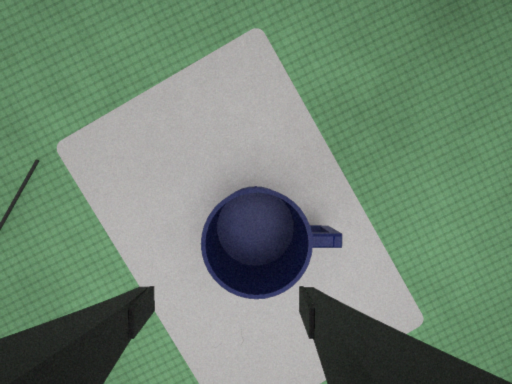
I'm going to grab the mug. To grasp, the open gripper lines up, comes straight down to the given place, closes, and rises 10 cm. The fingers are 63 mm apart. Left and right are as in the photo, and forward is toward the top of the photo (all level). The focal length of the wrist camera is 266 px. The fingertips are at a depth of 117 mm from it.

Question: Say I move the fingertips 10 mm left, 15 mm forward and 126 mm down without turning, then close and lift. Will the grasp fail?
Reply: No.
